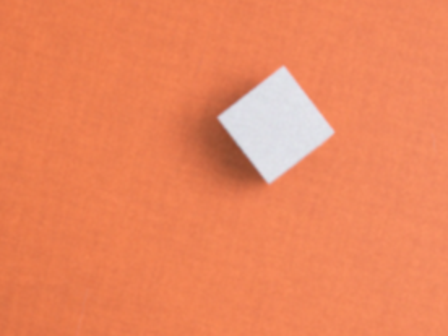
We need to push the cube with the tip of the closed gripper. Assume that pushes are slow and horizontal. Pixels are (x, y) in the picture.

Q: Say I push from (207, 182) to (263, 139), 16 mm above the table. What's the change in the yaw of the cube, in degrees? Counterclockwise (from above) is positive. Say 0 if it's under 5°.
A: 0

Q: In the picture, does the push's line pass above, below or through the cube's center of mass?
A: Through it

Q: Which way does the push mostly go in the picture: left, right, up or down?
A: right
